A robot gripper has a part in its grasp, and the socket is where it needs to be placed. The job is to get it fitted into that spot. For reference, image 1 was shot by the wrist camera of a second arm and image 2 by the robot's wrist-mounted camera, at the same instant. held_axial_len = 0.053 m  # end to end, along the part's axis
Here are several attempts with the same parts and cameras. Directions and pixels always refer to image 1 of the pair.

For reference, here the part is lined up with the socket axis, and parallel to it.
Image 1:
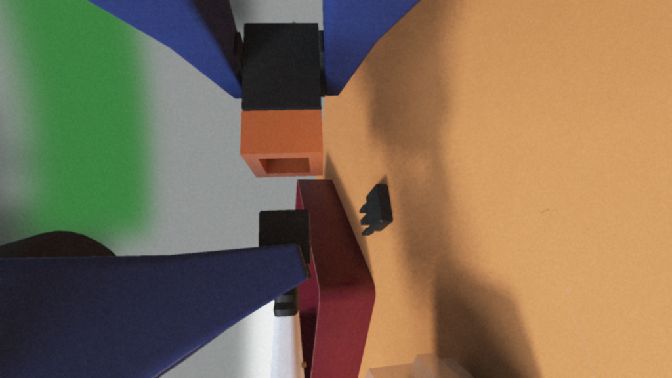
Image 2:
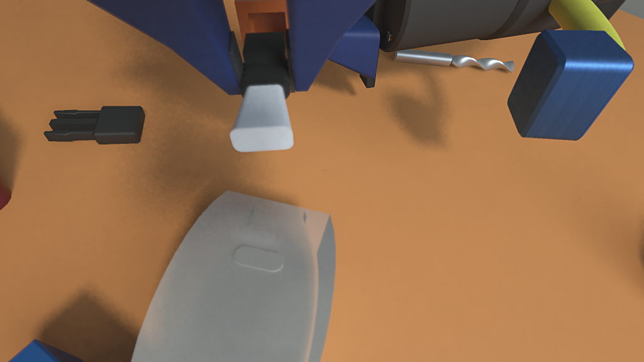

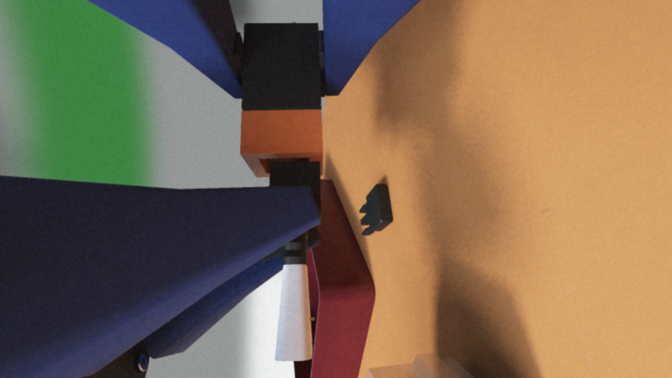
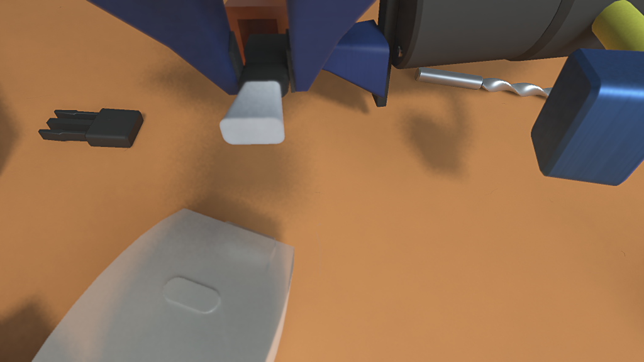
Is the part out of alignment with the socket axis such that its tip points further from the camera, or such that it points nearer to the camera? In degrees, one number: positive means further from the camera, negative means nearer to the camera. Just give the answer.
+4

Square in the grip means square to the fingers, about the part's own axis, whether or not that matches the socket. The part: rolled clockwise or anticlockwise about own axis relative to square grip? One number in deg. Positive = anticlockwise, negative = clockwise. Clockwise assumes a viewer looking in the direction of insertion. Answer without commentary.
0
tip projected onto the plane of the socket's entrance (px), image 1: [296, 161]
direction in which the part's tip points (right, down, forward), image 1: [-0.03, -0.95, 0.31]

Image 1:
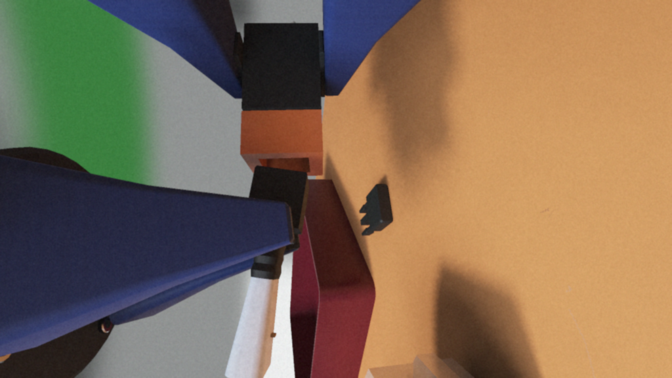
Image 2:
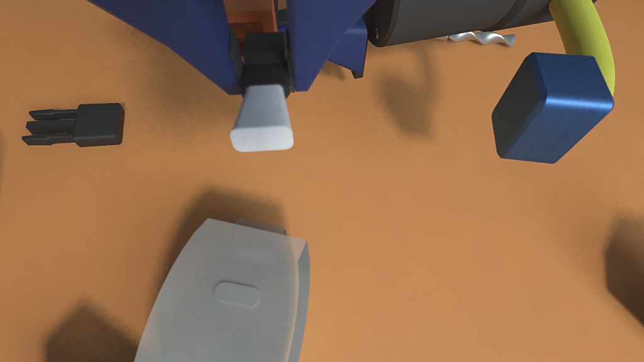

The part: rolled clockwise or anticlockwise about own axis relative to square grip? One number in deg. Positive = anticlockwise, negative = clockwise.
0
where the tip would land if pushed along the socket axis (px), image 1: [284, 156]
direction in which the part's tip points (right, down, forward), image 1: [0.13, -0.96, 0.25]

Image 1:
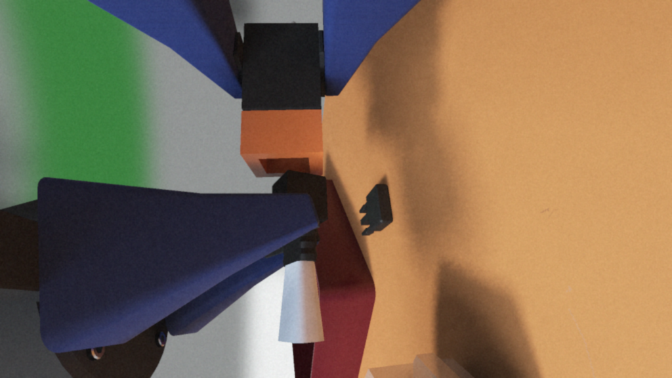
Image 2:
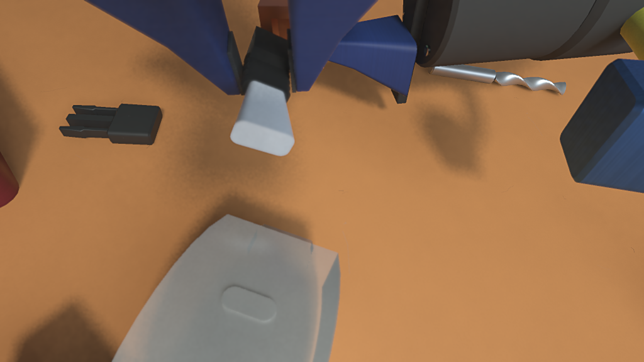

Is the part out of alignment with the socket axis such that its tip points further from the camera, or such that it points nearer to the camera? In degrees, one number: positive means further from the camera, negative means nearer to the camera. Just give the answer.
+7

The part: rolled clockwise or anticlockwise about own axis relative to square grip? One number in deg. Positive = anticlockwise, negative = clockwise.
-28
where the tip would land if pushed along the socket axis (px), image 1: [298, 174]
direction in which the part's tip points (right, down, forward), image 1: [-0.05, -0.93, 0.36]

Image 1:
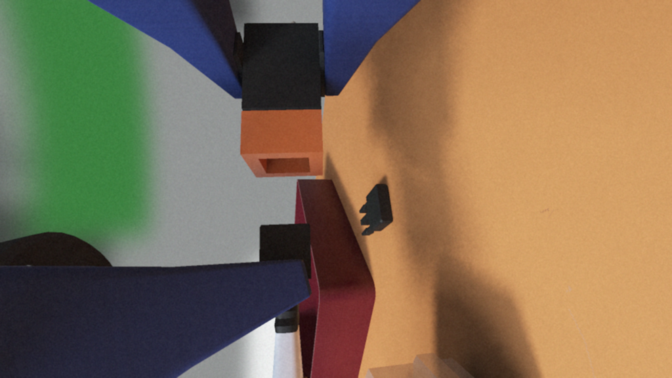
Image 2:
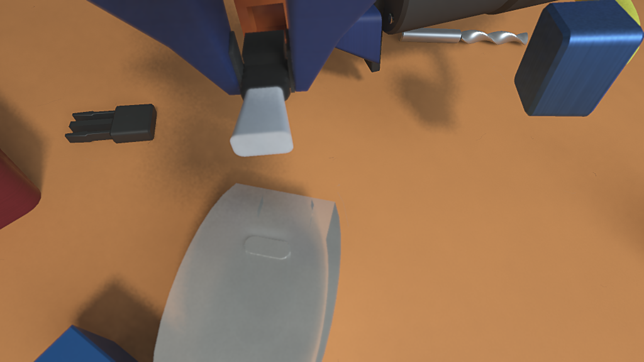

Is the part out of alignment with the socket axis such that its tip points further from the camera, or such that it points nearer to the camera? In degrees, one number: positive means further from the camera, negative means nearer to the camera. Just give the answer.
-1

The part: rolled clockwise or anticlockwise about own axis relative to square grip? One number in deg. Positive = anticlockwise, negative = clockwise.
+2
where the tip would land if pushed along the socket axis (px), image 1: [286, 166]
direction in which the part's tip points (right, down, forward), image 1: [-0.04, -0.97, 0.23]
